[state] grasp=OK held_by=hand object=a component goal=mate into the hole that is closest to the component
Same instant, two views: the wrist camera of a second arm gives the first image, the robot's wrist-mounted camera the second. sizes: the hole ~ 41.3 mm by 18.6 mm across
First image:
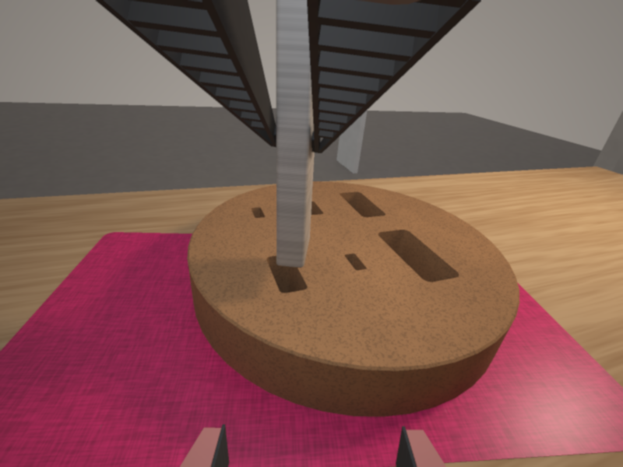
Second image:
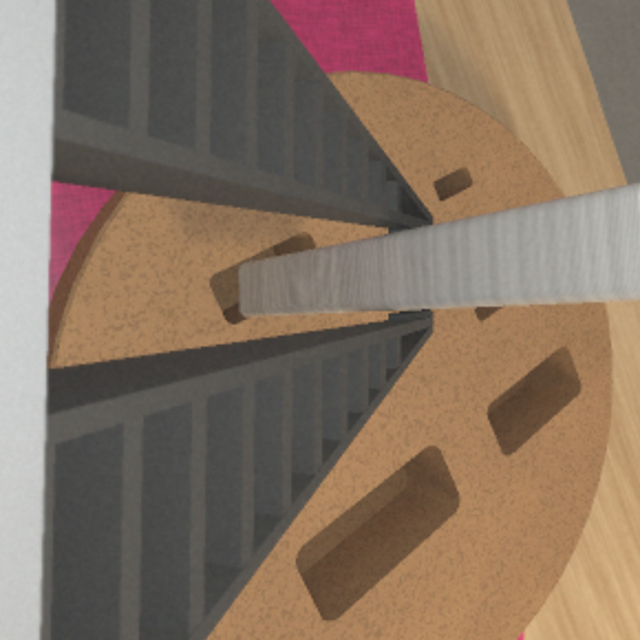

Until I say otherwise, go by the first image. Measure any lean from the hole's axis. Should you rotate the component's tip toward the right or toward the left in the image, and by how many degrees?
Toward the left, 2°

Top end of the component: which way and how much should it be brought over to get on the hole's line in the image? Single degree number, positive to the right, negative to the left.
2°

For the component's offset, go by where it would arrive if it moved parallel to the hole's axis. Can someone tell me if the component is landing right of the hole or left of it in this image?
It's landing right of it.

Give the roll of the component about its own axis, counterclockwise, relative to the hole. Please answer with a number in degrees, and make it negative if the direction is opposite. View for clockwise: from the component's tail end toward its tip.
-25

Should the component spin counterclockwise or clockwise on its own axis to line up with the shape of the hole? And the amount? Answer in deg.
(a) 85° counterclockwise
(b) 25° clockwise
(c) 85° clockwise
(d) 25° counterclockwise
d

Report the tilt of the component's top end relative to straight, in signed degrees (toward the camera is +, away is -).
-2°

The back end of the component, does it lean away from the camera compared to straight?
Yes
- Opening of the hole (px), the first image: (285, 272)
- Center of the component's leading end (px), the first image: (294, 251)
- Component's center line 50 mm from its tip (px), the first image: (296, 177)
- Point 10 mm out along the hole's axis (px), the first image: (286, 260)
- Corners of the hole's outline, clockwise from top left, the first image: (265, 257), (290, 253), (308, 289), (280, 294)
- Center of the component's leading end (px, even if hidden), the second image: (295, 289)
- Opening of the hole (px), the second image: (270, 276)
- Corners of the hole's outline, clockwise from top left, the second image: (205, 278), (308, 228), (328, 275), (229, 328)
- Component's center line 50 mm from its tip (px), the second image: (379, 279)
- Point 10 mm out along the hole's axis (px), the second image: (282, 275)
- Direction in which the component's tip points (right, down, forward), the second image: [-0.60, 0.10, 0.79]
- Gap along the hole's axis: 0.0167 m
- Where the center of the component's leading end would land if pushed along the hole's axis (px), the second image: (274, 289)
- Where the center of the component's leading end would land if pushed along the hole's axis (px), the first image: (293, 271)

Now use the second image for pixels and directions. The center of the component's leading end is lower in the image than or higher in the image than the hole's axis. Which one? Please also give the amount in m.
Lower, 0.0047 m

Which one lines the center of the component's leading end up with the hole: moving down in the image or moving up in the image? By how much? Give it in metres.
Up, 0.0047 m

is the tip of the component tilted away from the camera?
no

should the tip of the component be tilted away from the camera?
yes
